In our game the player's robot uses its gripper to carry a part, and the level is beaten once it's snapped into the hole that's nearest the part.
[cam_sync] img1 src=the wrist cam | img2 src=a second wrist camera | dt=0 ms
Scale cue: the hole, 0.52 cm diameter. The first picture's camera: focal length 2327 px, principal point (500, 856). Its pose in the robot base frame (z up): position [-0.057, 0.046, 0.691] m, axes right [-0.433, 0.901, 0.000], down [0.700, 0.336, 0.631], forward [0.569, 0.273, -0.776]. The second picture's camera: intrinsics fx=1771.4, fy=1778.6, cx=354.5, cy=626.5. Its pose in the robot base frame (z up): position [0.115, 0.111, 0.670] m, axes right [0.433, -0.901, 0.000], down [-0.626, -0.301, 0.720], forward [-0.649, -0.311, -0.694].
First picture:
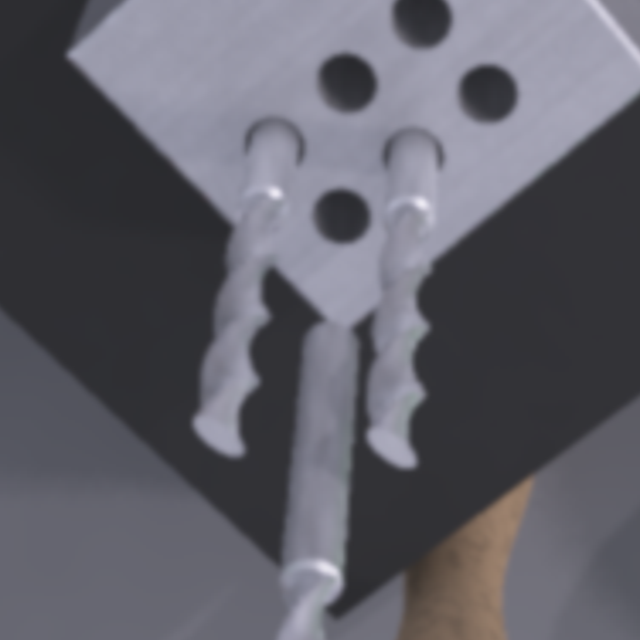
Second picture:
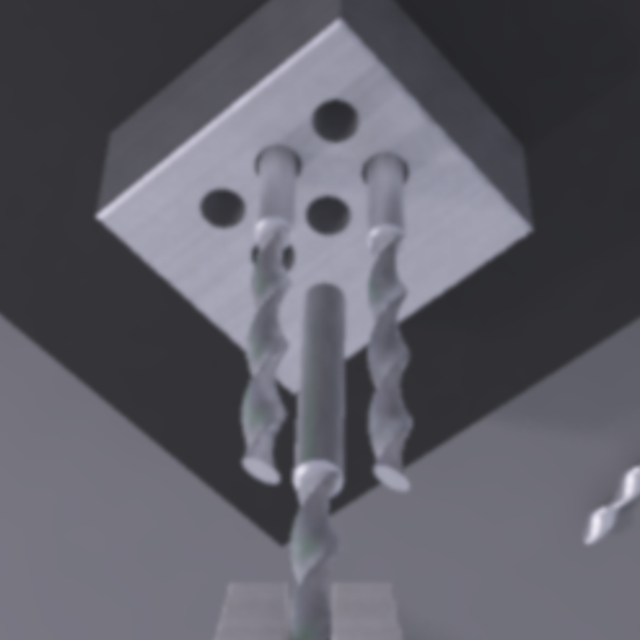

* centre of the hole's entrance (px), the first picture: (341, 216)
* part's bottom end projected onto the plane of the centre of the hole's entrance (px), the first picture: (350, 189)
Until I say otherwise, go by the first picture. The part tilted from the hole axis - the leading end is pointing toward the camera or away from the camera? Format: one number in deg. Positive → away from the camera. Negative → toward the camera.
-6
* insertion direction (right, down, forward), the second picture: [0.00, -0.72, 0.69]
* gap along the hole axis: 28.7 mm
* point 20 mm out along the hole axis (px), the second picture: (334, 226)
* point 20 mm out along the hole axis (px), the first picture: (328, 320)
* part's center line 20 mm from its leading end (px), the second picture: (320, 415)
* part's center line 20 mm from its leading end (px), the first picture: (318, 497)
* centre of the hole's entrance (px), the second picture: (335, 121)
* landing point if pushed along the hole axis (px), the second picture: (327, 141)
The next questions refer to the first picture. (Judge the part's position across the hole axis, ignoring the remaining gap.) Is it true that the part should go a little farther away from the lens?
Yes
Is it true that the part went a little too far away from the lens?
No
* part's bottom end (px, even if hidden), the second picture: (324, 299)
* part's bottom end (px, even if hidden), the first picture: (331, 342)
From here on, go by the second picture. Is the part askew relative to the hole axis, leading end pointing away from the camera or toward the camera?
away
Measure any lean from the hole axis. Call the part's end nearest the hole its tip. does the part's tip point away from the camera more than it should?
yes
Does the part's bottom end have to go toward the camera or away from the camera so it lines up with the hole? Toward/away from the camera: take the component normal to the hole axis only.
toward
